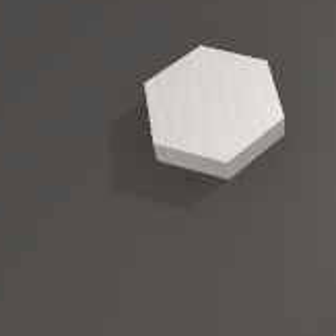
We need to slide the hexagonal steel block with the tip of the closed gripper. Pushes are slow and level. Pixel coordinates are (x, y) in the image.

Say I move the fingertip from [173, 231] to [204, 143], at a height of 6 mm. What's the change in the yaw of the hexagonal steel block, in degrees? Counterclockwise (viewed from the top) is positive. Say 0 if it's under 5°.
0
